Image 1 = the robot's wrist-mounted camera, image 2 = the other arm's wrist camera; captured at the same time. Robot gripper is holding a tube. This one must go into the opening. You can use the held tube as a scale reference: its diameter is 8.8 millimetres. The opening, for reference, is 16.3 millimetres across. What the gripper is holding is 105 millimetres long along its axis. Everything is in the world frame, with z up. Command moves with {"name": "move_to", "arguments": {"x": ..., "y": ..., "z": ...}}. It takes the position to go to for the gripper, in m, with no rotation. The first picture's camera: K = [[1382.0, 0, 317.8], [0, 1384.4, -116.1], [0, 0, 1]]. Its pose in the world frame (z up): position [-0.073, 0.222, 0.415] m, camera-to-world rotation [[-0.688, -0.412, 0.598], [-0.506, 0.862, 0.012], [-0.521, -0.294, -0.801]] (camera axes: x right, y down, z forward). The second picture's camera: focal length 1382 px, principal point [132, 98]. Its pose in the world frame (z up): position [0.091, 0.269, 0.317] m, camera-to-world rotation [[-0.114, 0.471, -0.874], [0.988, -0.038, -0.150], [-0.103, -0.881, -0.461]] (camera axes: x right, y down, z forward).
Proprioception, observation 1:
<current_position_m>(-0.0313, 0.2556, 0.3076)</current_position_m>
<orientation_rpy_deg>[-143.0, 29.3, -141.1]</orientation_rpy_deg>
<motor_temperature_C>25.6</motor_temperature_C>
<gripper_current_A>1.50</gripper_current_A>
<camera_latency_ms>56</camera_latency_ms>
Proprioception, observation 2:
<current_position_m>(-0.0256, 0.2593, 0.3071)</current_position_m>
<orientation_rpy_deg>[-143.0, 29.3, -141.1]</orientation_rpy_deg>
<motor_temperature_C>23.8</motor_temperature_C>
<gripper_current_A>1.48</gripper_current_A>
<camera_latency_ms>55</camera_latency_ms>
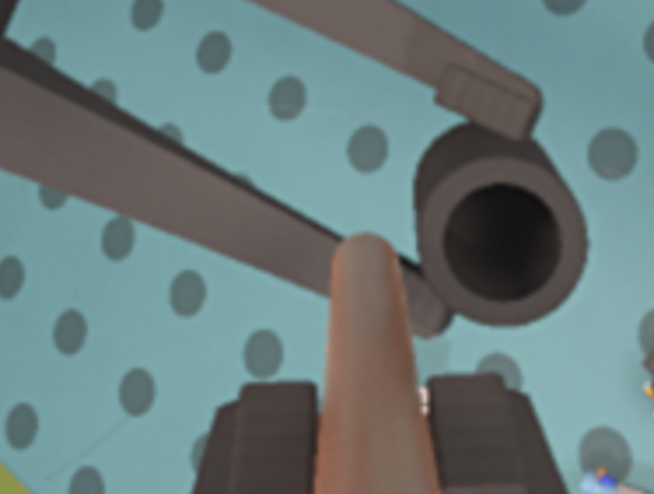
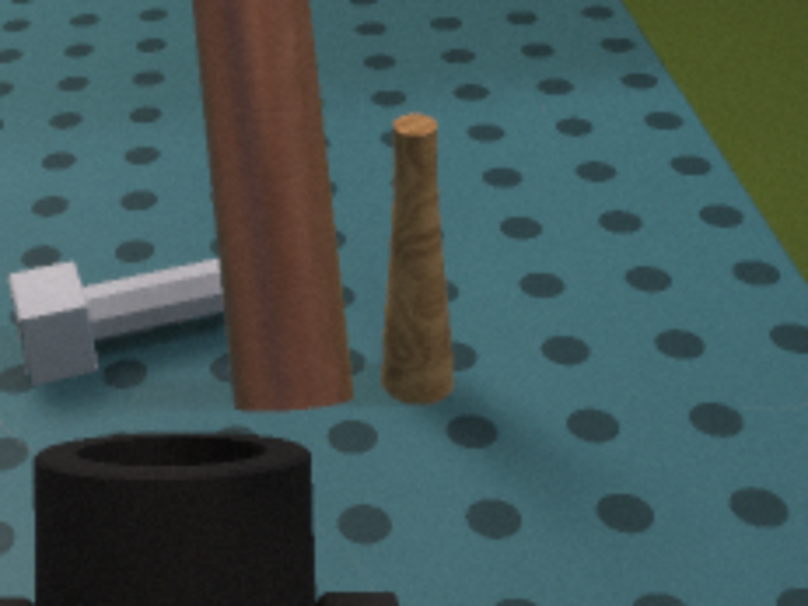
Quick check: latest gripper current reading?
1.48 A

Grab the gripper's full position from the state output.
(-0.0256, 0.2593, 0.3071)
